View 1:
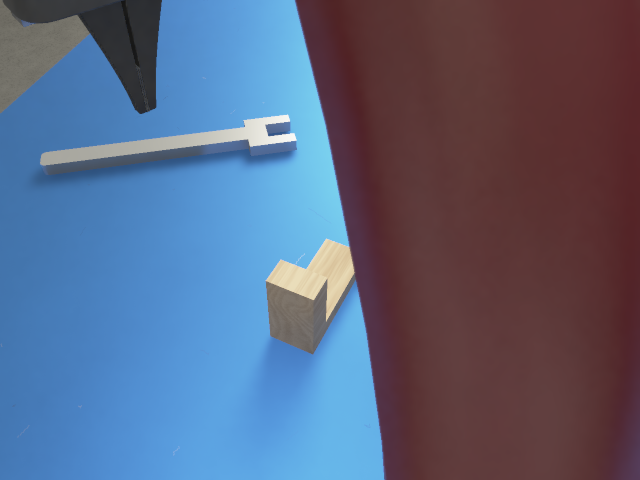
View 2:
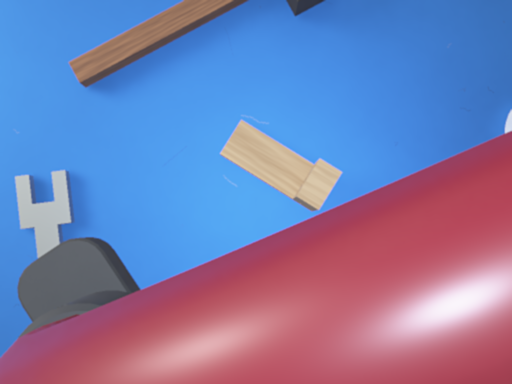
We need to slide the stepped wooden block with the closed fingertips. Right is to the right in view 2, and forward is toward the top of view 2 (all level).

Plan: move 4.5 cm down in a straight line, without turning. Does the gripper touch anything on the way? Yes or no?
No
